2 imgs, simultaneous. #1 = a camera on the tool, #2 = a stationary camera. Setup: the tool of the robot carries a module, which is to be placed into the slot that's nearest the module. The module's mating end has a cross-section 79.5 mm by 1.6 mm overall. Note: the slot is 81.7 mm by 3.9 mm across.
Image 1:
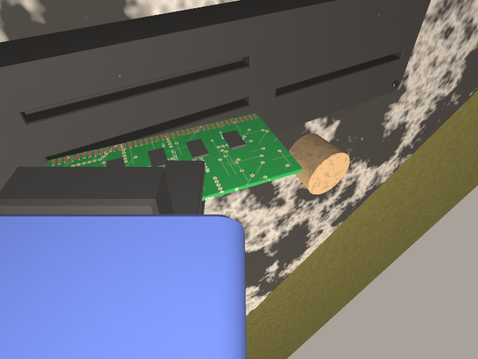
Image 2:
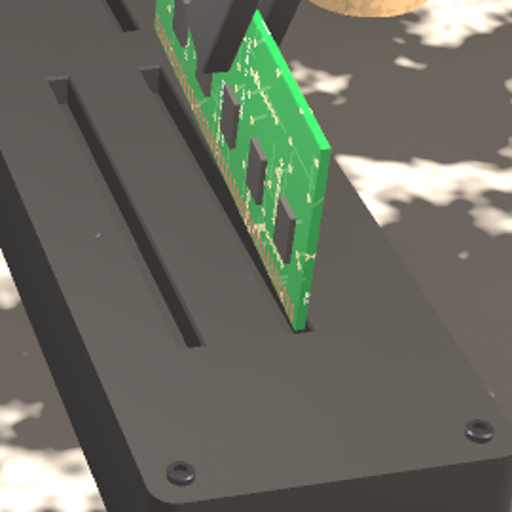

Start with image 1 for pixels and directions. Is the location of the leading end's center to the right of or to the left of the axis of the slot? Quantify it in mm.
left, 1 mm

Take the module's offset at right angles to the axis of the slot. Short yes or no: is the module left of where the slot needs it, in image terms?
Yes

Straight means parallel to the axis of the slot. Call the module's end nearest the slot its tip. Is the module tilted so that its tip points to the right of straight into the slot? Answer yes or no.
yes

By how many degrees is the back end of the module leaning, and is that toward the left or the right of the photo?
7°, toward the left.

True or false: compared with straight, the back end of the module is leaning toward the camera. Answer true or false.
true

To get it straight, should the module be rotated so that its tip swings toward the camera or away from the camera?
Toward the camera
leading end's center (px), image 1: x=161, y=136
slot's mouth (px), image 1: x=160, y=128
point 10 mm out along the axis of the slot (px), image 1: x=169, y=141
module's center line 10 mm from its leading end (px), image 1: x=166, y=150
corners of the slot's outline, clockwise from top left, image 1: x=46, y=157, x=249, y=96, x=249, y=104, x=50, y=166
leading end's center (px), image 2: x=223, y=167
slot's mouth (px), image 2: x=218, y=187
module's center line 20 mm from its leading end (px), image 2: x=233, y=77
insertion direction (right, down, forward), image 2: [0.03, 0.86, 0.51]
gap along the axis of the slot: 5 mm
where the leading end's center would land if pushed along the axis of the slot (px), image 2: x=221, y=192
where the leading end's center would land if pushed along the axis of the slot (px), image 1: x=156, y=129

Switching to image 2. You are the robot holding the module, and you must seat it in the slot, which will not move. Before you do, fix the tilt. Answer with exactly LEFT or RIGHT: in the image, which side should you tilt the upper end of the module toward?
LEFT

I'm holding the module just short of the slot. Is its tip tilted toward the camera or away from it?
Away from the camera.

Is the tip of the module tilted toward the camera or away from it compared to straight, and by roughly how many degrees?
Away from the camera, 7°
